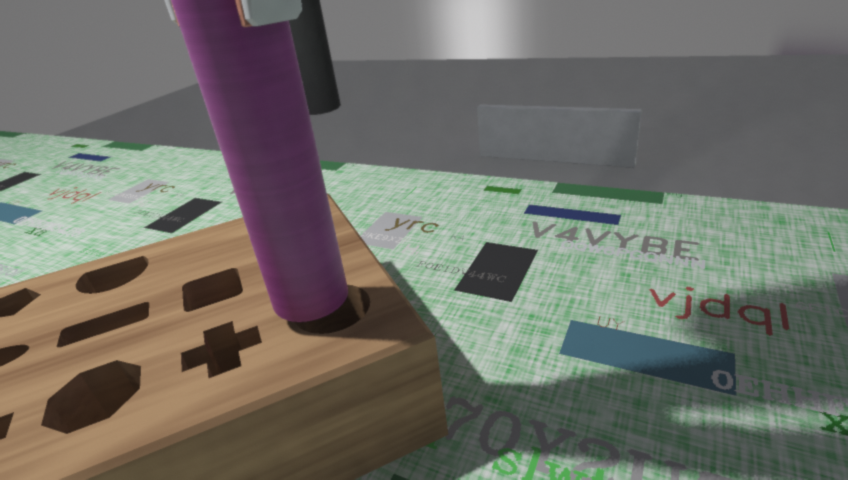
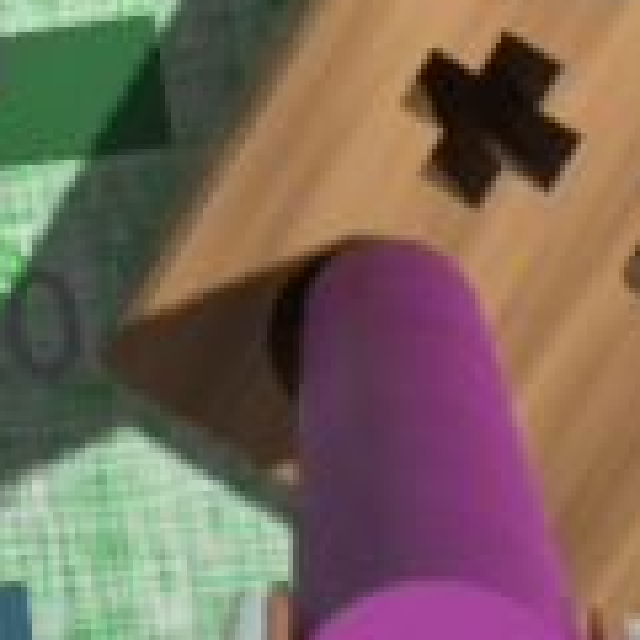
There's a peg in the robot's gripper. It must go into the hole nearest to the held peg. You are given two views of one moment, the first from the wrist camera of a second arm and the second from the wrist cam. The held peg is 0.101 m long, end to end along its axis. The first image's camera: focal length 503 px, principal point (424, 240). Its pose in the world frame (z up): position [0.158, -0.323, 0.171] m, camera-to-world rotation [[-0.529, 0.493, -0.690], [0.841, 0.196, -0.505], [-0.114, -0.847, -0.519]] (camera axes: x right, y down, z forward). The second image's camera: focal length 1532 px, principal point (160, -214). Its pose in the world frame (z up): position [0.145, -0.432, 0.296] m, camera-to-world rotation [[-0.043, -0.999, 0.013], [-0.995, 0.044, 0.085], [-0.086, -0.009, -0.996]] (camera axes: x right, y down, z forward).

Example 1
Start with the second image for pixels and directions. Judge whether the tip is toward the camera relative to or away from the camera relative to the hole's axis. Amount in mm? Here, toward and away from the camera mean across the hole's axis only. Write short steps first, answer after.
The second image: tip at (393, 327), hole at (358, 340)
The first image: tip at (310, 296), hole at (332, 307)
Let g be the gap along the axis, d the offset away from the second image's camera, and s the offset to the right in the second image
s ≈ 5.4 mm
In the second image it looks -1.2 mm out along the axis: 0.33 g + 0.94 d - 0.03 s = -1.2
In the first image it looks 5.9 mm out along the axis: 0.8 g + 0.43 d + 0.41 s = 5.9
Solving: g = 6.4 mm, d = -3.4 mm
Answer: 3.4 mm toward
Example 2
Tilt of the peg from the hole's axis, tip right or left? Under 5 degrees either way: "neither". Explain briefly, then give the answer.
Tip at (393, 327)
50 mm back along its center line: (411, 475)
If it were straight, that would be at (421, 476)
The difference has a component of 10.3 px left
At about 8.7 px/mm, that's 10.3 / 8.7 = 1.2 mm
Its back end leans asin(1.2 / 50) = 1° that way, so its tip points right
Answer: neither
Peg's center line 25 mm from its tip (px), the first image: (294, 236)
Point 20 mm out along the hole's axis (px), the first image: (320, 261)
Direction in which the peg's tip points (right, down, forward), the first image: [0.09, 0.84, 0.53]
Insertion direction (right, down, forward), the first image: [0.11, 0.85, 0.52]
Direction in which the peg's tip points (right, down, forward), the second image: [0.11, 0.01, 0.99]
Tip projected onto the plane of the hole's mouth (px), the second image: (390, 313)
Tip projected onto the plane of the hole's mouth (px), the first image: (314, 310)
